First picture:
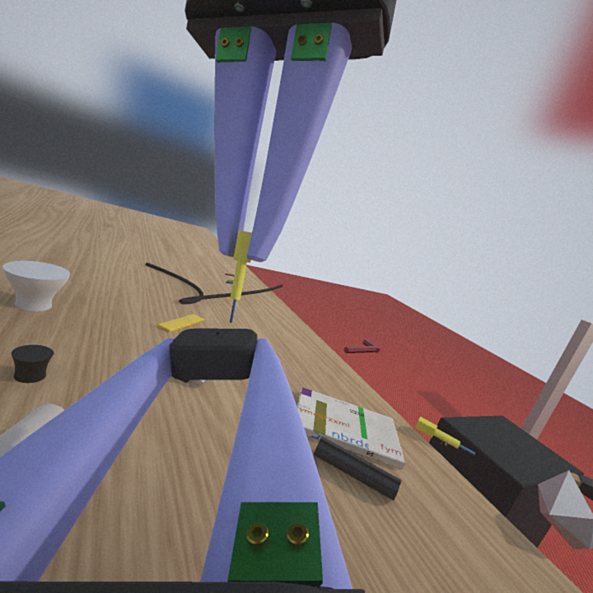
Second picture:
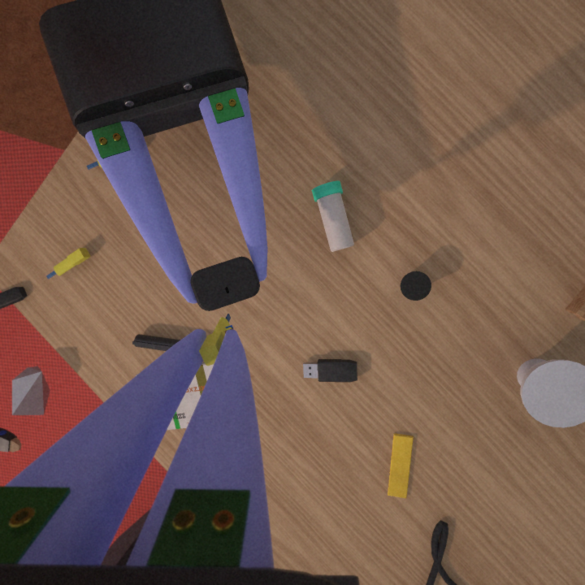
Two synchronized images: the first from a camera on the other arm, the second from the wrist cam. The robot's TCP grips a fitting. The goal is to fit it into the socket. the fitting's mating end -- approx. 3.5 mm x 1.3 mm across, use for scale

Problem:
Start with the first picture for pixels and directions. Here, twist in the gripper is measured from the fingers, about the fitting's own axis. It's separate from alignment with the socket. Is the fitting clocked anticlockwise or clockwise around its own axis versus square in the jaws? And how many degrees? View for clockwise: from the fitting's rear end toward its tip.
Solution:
Unclear from this view: somewhere between 11° clockwise and 28° anticlockwise. I'd look again from closer, or from another side.
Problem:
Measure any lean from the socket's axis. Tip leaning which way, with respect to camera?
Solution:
Toward the camera.
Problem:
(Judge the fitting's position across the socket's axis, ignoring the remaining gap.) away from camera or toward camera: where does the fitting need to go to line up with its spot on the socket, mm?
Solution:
toward camera, 14 mm
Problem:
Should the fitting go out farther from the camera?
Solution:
No
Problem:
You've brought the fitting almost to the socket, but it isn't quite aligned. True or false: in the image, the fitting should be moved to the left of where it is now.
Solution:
True
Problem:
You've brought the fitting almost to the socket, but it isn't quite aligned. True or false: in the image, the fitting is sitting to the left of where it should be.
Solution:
False
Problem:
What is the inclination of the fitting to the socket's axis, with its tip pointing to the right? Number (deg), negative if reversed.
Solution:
-13
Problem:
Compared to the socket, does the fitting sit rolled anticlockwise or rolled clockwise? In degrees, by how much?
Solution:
Can't tell exactly from this view: somewhere between 26° clockwise and 14° anticlockwise. A closer look or another angle would help.
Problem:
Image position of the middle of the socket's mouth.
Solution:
[217, 333]
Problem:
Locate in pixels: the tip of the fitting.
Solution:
[230, 322]
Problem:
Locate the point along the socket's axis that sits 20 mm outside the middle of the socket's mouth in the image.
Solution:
[214, 293]
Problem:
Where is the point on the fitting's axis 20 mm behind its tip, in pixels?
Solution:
[237, 284]
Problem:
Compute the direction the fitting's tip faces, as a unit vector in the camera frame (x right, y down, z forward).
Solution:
[-0.18, 0.98, 0.02]
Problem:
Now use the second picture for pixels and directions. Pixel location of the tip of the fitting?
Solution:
[229, 316]
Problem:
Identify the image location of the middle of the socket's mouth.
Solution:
[227, 290]
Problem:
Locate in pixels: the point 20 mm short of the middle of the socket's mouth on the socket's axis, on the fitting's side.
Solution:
[223, 292]
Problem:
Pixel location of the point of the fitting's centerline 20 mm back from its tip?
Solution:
[222, 330]
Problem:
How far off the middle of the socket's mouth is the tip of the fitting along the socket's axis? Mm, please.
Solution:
1 mm
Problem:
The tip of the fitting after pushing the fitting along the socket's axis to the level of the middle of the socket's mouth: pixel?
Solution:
[229, 315]
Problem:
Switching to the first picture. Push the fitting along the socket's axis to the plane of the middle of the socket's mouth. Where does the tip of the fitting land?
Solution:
[230, 323]
